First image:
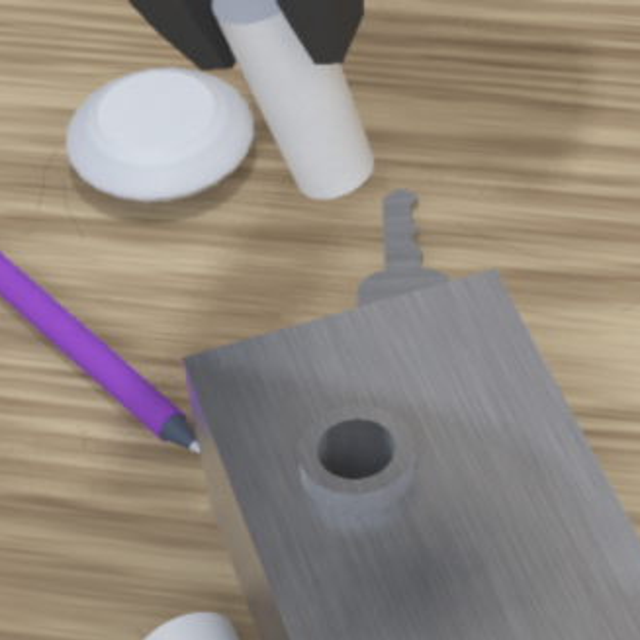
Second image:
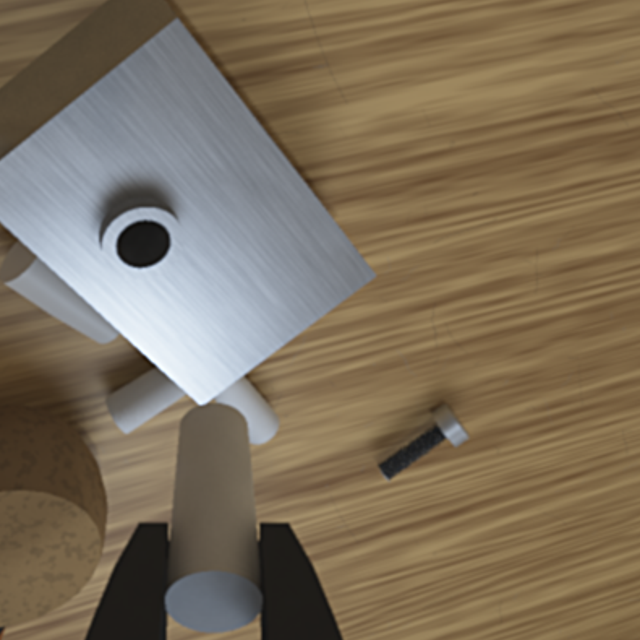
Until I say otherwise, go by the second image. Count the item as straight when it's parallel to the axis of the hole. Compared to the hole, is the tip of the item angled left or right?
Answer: Right.
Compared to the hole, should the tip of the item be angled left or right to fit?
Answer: Left.
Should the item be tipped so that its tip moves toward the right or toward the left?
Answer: Its tip should move toward the left.
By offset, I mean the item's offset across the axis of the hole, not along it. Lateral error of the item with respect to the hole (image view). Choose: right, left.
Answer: Right
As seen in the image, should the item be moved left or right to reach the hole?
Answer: Left
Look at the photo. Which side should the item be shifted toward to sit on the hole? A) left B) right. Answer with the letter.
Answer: A
